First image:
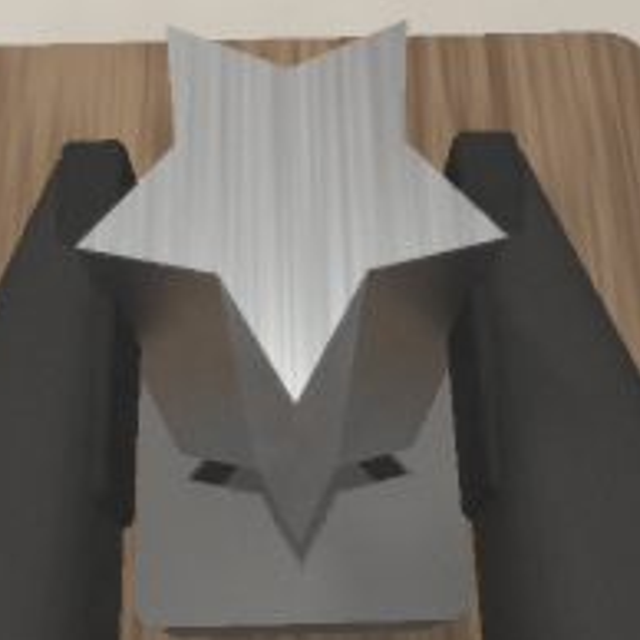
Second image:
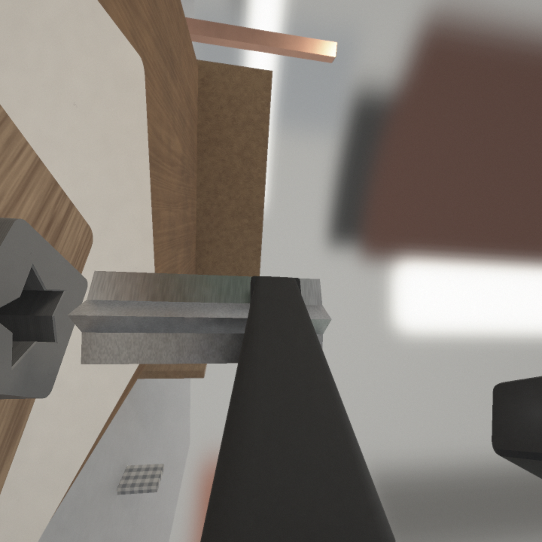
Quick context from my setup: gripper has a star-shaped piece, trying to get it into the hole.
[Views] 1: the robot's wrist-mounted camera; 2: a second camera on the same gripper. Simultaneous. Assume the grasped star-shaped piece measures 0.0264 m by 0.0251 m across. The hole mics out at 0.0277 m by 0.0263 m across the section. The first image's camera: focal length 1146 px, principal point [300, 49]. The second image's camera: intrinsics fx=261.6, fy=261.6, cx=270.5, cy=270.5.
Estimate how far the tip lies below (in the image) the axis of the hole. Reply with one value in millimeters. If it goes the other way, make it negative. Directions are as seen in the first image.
0
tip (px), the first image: [295, 412]
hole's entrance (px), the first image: [298, 439]
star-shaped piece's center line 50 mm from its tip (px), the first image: [292, 273]
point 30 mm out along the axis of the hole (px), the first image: [297, 385]
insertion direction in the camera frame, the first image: [0.00, 0.48, 0.88]
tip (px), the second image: [95, 316]
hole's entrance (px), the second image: [35, 315]
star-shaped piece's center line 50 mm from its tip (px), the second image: [260, 318]
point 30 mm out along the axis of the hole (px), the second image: [142, 317]
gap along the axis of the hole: 17 mm
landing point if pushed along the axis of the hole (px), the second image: [34, 315]
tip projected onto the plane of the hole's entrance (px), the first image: [296, 439]
